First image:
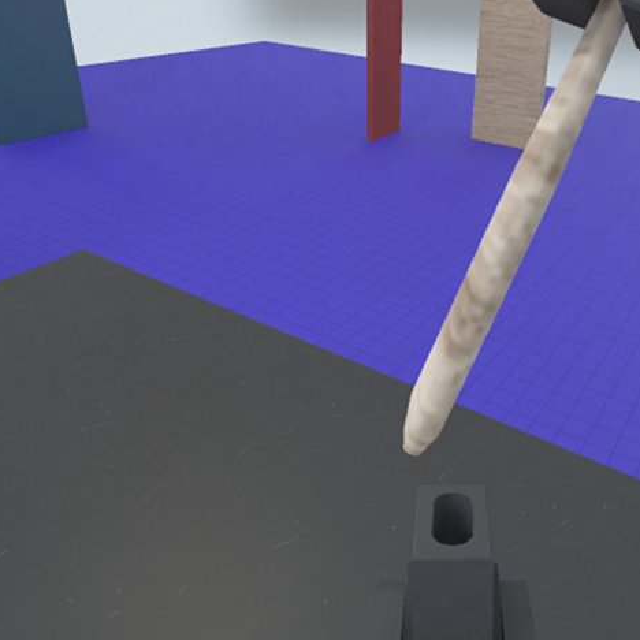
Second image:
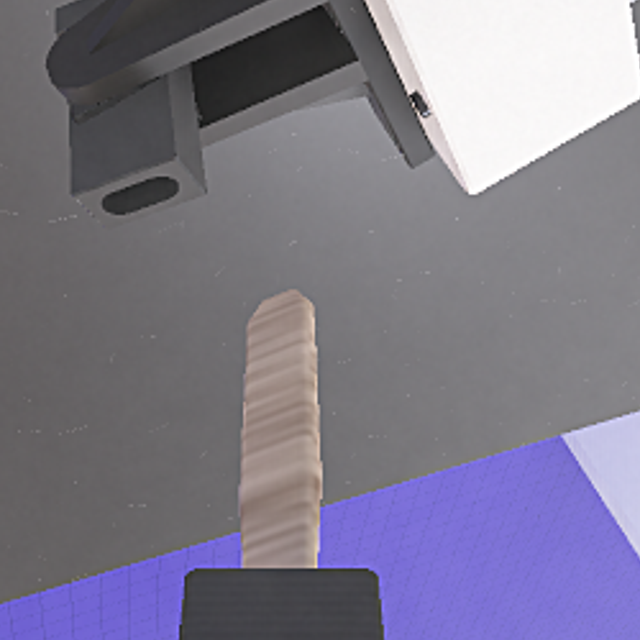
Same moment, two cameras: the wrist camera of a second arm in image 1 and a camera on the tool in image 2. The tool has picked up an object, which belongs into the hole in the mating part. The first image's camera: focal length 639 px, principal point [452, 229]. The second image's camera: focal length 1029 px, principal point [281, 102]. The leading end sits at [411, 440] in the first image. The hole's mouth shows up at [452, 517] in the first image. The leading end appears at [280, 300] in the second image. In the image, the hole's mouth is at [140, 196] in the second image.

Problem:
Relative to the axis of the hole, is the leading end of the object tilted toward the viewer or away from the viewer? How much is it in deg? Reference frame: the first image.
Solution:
Away, 1°
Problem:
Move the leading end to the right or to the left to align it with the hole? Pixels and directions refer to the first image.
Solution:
Right
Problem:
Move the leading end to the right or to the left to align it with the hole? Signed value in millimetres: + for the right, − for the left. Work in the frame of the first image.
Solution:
5.6
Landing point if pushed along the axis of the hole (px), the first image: [414, 607]
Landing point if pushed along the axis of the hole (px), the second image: [258, 173]
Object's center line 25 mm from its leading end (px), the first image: [496, 259]
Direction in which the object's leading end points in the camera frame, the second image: [0.00, -0.45, 0.89]
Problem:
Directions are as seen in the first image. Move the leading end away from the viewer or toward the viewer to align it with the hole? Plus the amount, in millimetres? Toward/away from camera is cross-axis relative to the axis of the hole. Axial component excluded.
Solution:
Away, 18.4 mm
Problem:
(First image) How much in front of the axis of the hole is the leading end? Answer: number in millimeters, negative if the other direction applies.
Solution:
18.4
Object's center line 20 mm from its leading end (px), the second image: [280, 396]
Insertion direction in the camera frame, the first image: [0.00, 0.98, 0.19]
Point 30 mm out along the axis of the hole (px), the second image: [154, 366]
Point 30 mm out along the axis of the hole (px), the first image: [452, 337]
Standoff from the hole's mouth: 23.4 mm
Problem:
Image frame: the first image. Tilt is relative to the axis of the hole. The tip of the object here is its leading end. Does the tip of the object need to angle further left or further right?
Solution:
Further right
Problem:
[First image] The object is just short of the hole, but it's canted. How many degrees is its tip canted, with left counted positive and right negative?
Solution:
+24°
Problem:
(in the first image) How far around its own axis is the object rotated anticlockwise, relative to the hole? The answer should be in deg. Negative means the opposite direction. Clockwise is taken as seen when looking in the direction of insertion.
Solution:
4
